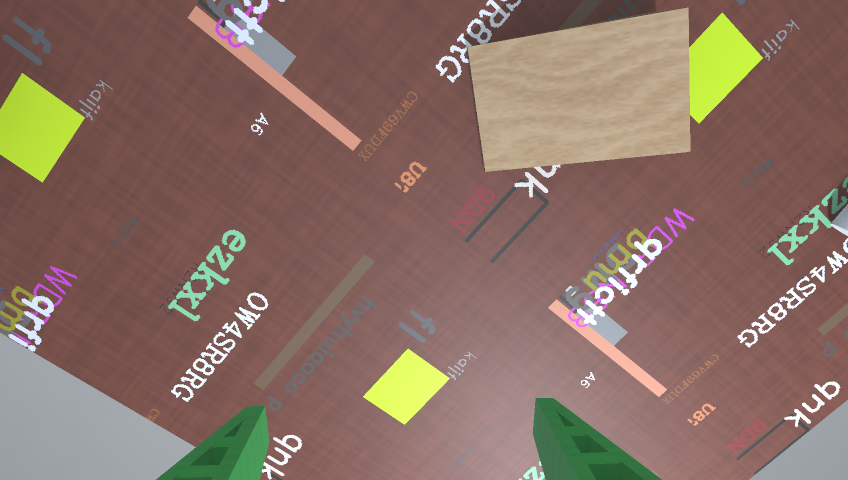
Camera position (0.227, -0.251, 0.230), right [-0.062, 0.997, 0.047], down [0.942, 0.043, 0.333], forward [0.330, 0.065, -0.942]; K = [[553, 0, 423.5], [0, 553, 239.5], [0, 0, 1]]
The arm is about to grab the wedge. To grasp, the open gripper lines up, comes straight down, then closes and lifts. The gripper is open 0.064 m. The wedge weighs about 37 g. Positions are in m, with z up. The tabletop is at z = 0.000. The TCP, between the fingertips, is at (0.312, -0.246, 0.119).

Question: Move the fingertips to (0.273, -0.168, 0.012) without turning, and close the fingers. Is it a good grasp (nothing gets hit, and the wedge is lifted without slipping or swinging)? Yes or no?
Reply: No

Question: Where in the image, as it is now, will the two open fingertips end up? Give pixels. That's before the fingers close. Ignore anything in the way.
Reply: (519, 176) and (673, 175)

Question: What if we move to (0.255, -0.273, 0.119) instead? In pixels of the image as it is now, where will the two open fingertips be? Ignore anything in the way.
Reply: (123, 181) and (442, 178)

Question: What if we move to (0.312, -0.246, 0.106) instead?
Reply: (277, 392) and (522, 386)

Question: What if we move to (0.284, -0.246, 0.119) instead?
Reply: (263, 318) and (549, 312)
